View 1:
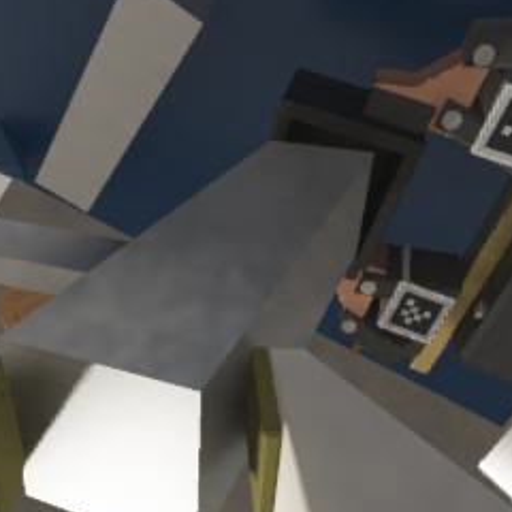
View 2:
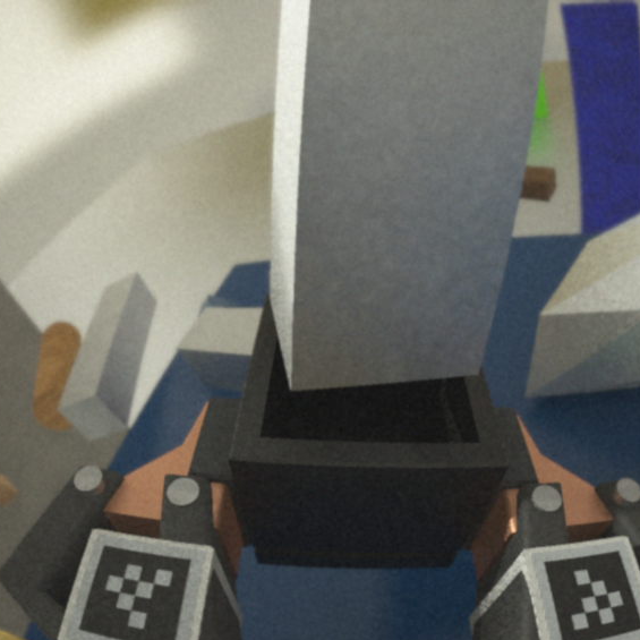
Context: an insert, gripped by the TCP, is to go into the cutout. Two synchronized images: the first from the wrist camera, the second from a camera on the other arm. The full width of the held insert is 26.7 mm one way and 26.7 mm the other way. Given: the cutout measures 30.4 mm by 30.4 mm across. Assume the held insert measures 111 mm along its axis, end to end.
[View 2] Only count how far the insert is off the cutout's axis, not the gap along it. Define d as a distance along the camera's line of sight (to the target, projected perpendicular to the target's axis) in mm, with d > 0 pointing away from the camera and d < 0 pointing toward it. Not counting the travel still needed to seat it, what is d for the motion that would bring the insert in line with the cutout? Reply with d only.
-2.5

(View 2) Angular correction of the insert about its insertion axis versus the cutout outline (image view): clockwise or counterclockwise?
clockwise

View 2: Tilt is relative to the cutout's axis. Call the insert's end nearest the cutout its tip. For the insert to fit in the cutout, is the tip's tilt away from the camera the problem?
No

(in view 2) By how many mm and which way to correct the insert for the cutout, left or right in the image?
1.3 mm right
